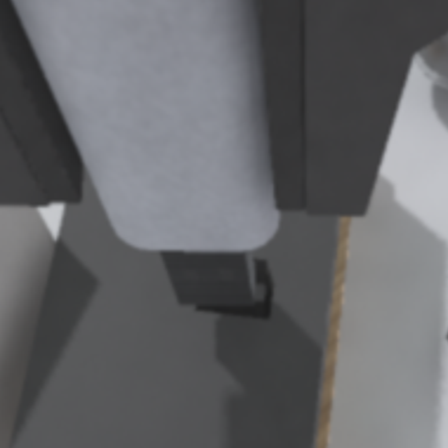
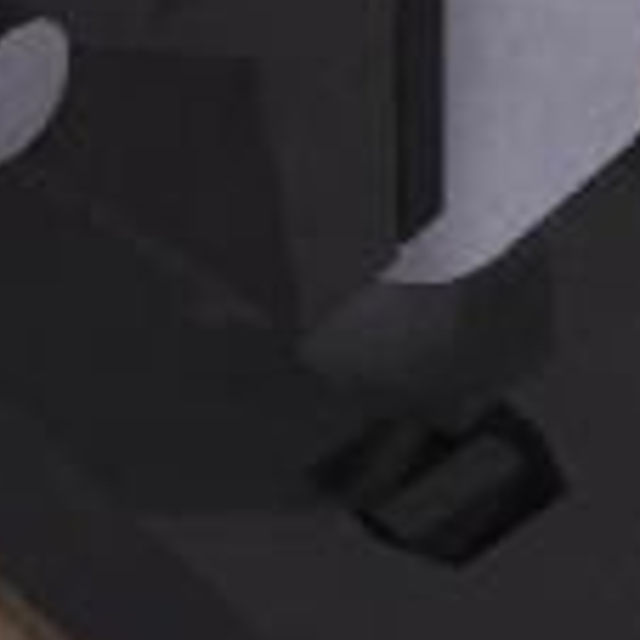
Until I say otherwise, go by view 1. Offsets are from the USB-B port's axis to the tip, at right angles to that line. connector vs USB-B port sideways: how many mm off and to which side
1.9 mm, left

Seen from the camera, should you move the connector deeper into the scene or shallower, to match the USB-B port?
Deeper

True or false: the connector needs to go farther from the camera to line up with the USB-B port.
True

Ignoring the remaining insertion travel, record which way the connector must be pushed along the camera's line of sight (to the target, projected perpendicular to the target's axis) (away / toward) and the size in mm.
Away, 1.7 mm

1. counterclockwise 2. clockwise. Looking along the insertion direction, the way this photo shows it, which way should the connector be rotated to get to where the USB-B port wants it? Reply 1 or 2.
2

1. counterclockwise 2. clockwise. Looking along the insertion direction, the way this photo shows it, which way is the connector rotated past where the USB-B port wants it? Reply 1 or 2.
1

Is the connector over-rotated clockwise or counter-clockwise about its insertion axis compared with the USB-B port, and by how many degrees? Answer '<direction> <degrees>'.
counter-clockwise 7.2
